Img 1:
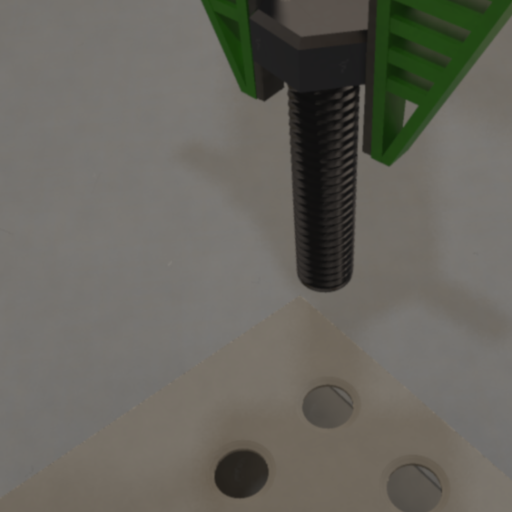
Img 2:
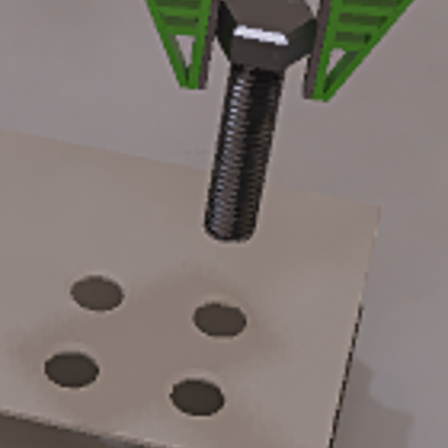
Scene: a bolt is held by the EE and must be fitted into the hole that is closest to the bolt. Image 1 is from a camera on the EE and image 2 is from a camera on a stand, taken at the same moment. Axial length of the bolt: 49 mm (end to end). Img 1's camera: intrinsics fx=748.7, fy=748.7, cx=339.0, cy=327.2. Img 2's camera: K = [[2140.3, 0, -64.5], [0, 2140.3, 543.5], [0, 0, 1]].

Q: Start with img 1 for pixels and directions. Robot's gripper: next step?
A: It's lined up and straight, so slide it straight in.
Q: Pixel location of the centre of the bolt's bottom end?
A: [324, 272]
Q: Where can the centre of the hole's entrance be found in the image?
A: [327, 404]
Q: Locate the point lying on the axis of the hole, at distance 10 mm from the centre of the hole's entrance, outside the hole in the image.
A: [327, 378]
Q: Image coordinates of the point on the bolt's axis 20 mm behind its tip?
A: [324, 184]
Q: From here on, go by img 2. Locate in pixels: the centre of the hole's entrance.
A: [198, 393]
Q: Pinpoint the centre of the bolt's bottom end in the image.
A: [228, 227]
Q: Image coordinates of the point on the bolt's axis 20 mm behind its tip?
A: [244, 143]
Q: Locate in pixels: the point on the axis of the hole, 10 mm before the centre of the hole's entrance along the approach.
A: [204, 358]
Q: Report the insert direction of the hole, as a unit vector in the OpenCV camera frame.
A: [-0.04, 0.65, 0.76]
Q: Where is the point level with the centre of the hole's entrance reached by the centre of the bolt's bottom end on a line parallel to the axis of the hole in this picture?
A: [199, 392]
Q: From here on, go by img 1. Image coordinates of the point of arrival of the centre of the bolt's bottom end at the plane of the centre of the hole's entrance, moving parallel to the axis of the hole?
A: [325, 405]
